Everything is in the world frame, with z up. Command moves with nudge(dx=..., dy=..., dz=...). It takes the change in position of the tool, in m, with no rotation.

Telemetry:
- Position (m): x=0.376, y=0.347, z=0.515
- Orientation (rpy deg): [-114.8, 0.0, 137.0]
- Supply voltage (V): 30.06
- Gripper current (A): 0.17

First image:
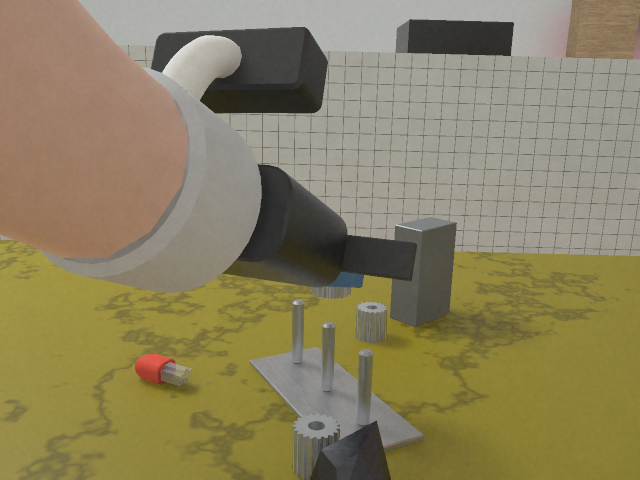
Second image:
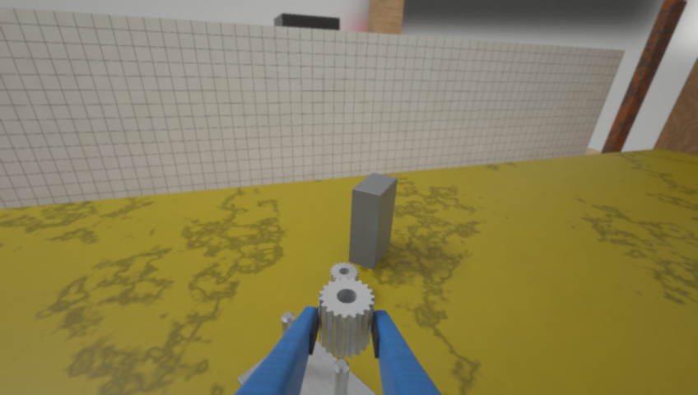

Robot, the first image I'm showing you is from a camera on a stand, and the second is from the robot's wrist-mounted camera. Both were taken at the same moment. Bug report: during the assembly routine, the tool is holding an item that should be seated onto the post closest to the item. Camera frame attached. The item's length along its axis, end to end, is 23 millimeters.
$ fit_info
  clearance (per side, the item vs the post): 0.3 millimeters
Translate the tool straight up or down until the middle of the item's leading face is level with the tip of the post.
nudge(dx=0.000, dy=0.000, dz=-0.019)
